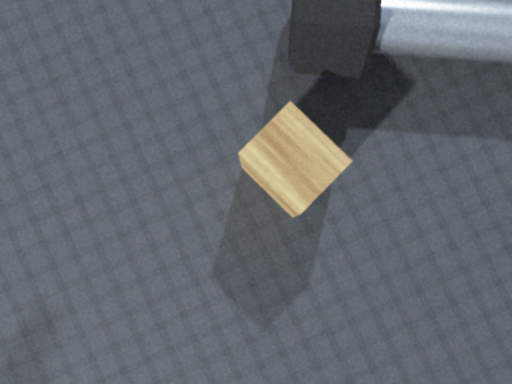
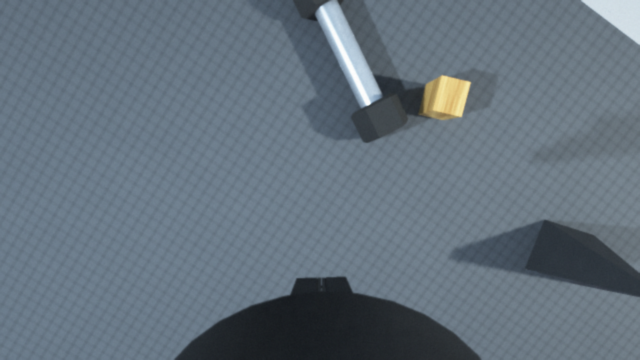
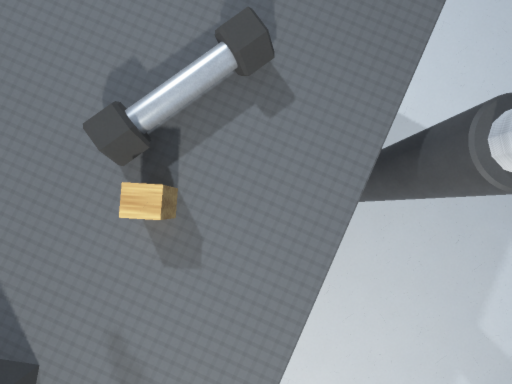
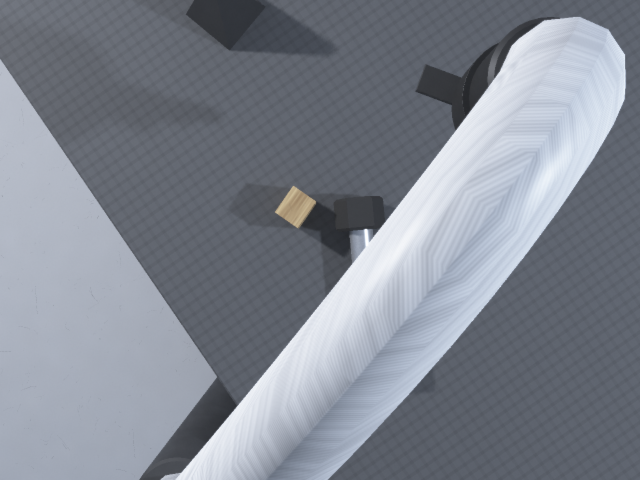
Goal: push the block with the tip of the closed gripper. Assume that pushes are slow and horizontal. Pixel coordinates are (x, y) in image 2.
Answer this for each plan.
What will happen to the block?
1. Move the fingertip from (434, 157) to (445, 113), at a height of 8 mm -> It slides, and turns counterclockwise by about 15° (seen from above).
